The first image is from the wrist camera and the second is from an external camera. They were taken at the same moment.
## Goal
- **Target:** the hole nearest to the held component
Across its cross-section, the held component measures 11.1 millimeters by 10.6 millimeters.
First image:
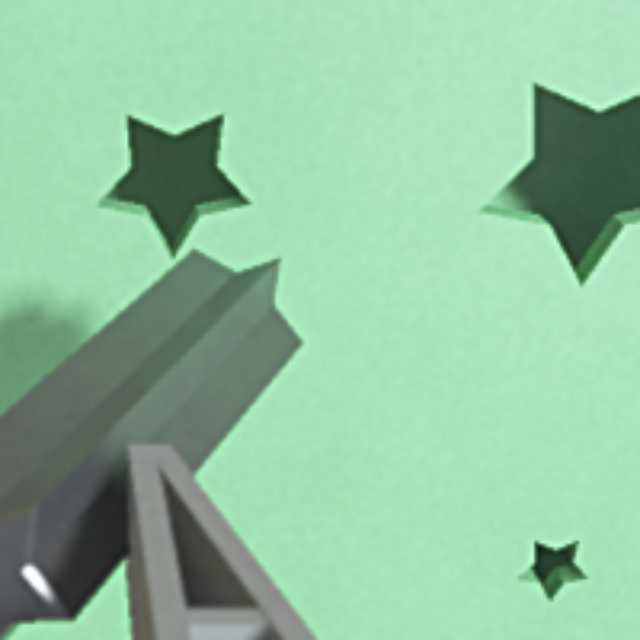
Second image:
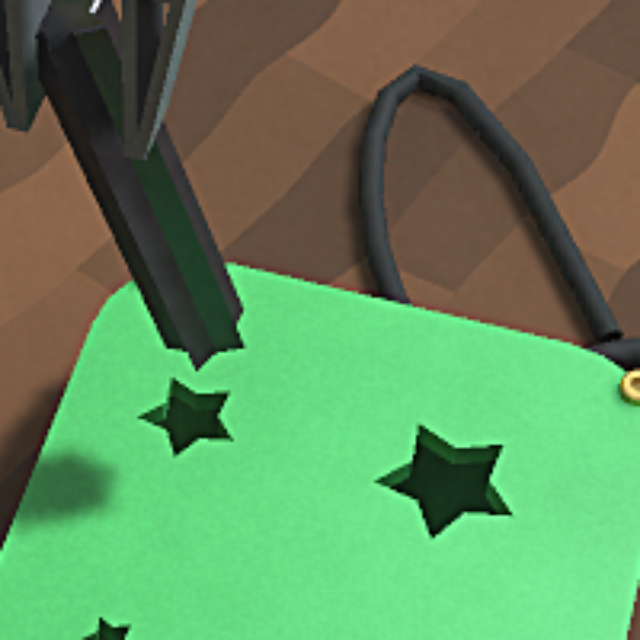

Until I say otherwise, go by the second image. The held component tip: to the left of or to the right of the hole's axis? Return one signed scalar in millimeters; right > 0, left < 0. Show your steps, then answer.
Leading end at [210, 339], hole at [189, 416]
Gap along the axis ≈ 23.5 mm
Pushed straight in, it lands at [203, 447]
Its miss has a component of 15.7 px right
Scale that way ≈ 7.33 px/mm
Offset = 15.7 / 7.33 = 2.1 mm
=> 2.1
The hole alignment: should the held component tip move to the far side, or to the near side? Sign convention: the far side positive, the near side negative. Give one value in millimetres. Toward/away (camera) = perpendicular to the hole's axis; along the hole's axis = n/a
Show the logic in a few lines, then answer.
The second image: leading end at [210, 339], hole at [189, 416]
The first image: leading end at [235, 311], hole at [174, 180]
Let g be the gap along the axis, d the offset away from the second image's camera, and s the offset to the right in the second image
s ≈ 2.1 mm
In the second image it looks 9.9 mm out along the axis: 0.6 g + 0.8 d = 9.9
In the first image it looks 10.9 mm out along the axis: 0.25 g - 0.97 d + 0.04 s = 10.9
Solving: g = 23.3 mm, d = -5.1 mm
=> 5.1
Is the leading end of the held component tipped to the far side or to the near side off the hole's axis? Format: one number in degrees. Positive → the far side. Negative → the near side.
-6
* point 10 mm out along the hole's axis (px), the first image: [182, 209]
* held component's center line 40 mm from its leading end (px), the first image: [55, 496]
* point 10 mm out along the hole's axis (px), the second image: [191, 371]
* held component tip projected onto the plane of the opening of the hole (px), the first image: [210, 230]
